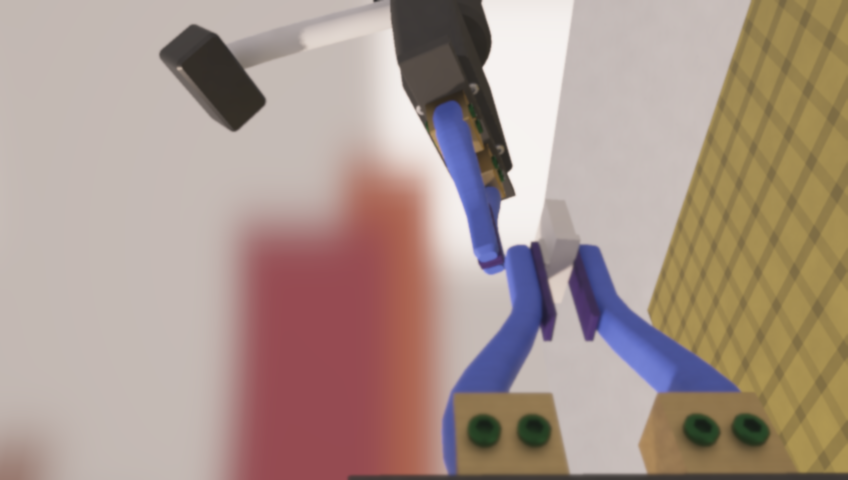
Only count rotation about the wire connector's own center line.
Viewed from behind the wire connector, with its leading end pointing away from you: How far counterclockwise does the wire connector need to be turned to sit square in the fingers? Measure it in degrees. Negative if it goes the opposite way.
5
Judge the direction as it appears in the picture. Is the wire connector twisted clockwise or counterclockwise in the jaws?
Clockwise
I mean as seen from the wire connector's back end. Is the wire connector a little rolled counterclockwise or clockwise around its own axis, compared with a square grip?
Clockwise
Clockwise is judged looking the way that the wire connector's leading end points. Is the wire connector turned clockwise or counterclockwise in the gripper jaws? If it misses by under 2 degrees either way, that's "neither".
Clockwise
